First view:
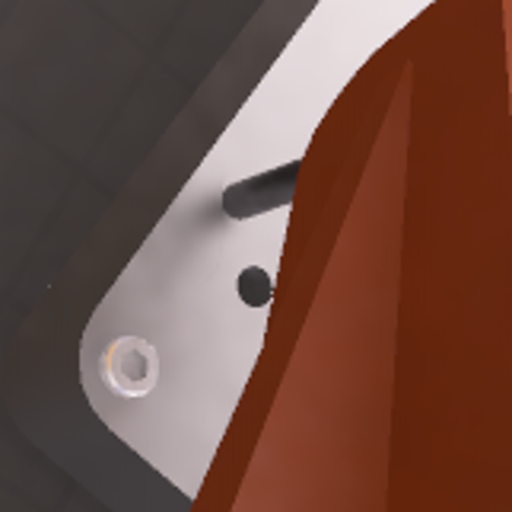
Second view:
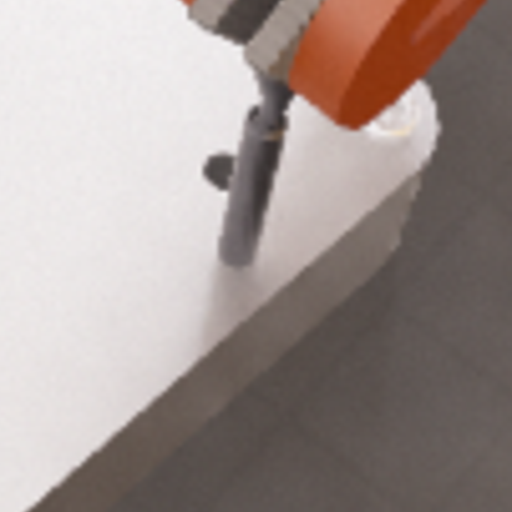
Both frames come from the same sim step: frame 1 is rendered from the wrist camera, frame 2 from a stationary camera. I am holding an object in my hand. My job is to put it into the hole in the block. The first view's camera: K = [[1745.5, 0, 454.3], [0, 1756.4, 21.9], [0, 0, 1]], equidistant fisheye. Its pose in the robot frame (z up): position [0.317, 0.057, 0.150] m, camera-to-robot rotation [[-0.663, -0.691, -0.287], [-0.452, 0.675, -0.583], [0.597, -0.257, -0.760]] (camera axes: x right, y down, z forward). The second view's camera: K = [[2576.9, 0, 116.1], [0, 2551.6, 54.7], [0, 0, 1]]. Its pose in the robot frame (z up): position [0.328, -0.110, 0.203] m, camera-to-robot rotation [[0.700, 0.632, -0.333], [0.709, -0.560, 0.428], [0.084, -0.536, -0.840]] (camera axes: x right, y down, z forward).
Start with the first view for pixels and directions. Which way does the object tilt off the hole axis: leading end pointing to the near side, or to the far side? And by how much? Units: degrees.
near side, 1°
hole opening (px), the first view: [254, 286]
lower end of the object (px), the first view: [236, 202]
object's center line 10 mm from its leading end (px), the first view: [292, 182]
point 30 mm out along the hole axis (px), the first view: [442, 236]
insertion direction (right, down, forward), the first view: [-0.60, 0.26, 0.76]
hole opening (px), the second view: [224, 170]
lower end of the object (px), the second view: [236, 251]
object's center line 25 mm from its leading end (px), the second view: [271, 102]
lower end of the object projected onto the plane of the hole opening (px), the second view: [236, 252]
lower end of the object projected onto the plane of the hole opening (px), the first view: [235, 202]
